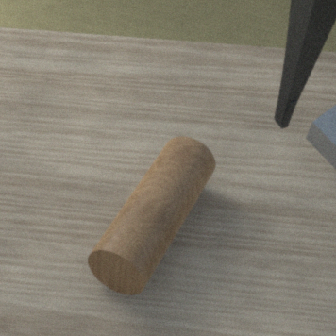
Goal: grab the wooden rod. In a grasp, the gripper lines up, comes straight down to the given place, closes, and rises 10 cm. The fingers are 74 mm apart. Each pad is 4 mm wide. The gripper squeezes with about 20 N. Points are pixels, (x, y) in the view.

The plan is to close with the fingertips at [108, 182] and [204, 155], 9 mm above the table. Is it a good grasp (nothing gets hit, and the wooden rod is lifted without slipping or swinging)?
No
